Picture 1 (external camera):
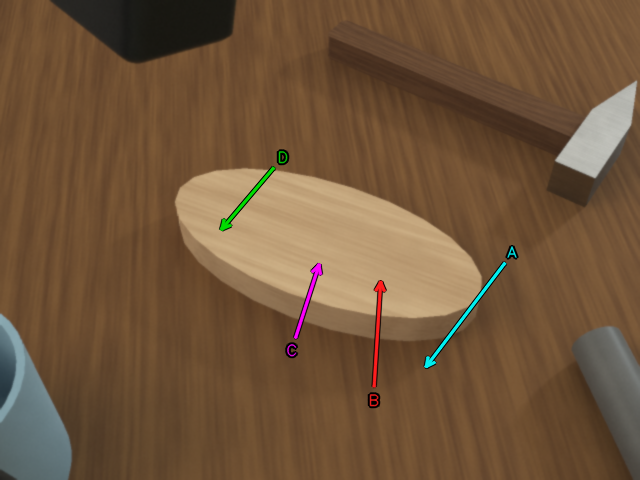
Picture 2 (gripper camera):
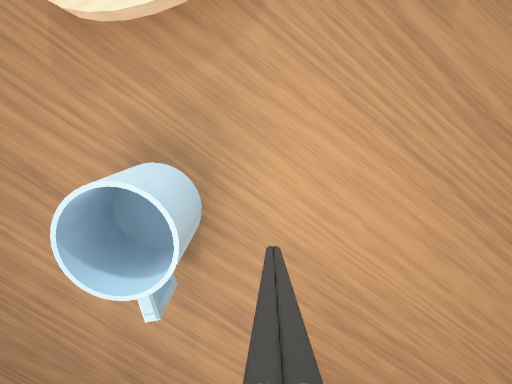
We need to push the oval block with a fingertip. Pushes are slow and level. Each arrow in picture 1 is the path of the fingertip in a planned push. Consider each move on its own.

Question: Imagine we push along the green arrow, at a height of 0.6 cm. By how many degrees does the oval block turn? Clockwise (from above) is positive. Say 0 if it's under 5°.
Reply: -26

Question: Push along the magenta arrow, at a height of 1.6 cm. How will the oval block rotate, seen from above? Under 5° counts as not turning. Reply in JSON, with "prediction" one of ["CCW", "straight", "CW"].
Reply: {"prediction": "straight"}
